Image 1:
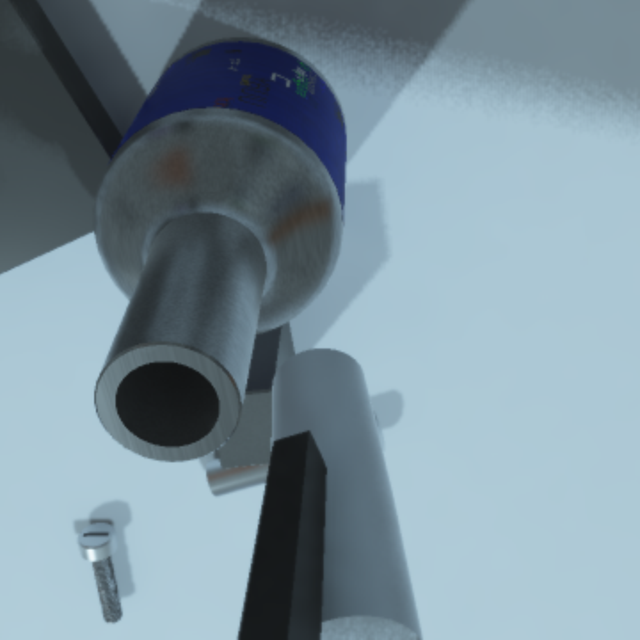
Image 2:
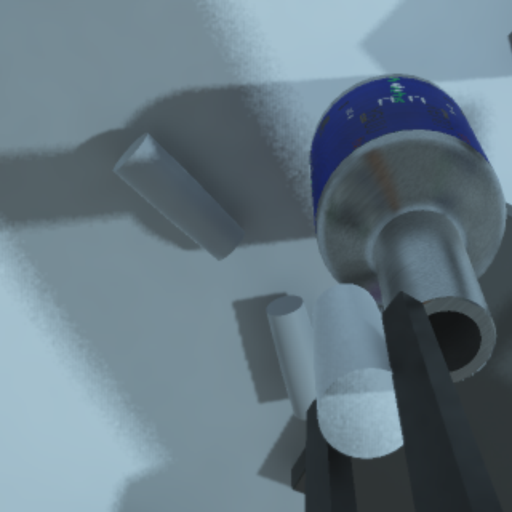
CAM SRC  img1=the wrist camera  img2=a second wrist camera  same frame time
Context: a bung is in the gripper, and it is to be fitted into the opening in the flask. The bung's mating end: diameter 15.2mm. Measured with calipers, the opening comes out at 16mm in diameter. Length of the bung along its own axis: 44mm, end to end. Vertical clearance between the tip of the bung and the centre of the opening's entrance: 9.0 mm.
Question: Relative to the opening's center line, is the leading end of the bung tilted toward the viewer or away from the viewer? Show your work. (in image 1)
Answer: Leading end at (319, 384)
30 mm back along its center line: (338, 555)
If it were straight, that would be at (308, 535)
The difference has a component of 17.1 px away from the viewer
At about 6.65 px/mm, that's 17.1 / 6.65 = 2.6 mm
Its tail end leans asin(2.6 / 30) = 5° that way, so its leading end points toward the viewer
=> Toward
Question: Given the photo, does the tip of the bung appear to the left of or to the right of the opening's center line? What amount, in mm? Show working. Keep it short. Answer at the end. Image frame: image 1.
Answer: Leading end at (319, 384), opening at (167, 405)
Gap along the axis ≈ 9.0 mm
Pushed straight in, it lands at (321, 349)
Its miss has a component of 141.1 px to the right
Scale that way ≈ 6.63 px/mm
Offset = 141.1 / 6.63 = 21.3 mm
=> Right, 21.3 mm
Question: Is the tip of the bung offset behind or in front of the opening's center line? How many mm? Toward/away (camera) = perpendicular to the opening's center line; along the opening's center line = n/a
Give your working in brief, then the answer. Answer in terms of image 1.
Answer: Image 1: leading end at (319, 384), opening at (167, 405)
Image 2: leading end at (344, 314), opening at (444, 342)
Let g be the gap along the axis, d the offset away from image 1's camera, and s the offset to the right in image 1
s ≈ 21.3 mm
In image 1 it looks -7.9 mm out along the axis: 0.61 g + 0.79 d - 0.09 s = -7.9
In image 2 it looks -17.4 mm across the axis (right is positive): 0.99 d - 0.14 s = -17.4
Solving: g = 9.1 mm, d = -14.6 mm
=> In front, 14.6 mm
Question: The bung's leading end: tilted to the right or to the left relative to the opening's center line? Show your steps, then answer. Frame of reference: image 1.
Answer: Leading end at (319, 384)
30 mm back along its center line: (338, 555)
If it were straight, that would be at (308, 535)
The difference has a component of 33.7 px to the right
At about 8.58 px/mm, that's 33.7 / 8.58 = 3.9 mm
Its tail end leans asin(3.9 / 30) = 7° that way, so its leading end points to the left
=> Left
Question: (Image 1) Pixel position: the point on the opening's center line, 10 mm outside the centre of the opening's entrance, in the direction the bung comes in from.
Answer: (155, 446)
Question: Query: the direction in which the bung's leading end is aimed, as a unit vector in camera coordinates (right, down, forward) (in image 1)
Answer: [-0.12, -0.52, 0.84]
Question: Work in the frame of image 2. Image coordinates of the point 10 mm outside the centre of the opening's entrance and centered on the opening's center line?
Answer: (451, 367)
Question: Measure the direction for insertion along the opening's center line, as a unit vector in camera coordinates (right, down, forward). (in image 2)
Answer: [0.02, -0.56, 0.83]
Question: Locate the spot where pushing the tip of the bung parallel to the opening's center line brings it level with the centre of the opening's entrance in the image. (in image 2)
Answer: (342, 293)
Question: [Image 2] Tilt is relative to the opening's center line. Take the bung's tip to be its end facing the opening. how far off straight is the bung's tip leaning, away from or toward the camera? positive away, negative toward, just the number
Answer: +8°
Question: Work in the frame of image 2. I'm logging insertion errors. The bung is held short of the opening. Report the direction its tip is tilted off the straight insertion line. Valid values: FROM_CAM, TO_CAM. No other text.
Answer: FROM_CAM
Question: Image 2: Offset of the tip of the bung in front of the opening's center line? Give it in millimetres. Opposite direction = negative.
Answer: 17.5
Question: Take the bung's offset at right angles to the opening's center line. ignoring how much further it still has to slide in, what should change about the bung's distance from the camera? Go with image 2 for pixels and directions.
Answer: make it farther
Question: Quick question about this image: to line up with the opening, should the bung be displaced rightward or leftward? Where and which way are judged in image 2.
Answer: It should be displaced rightward.
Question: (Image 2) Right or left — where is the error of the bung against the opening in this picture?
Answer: Left
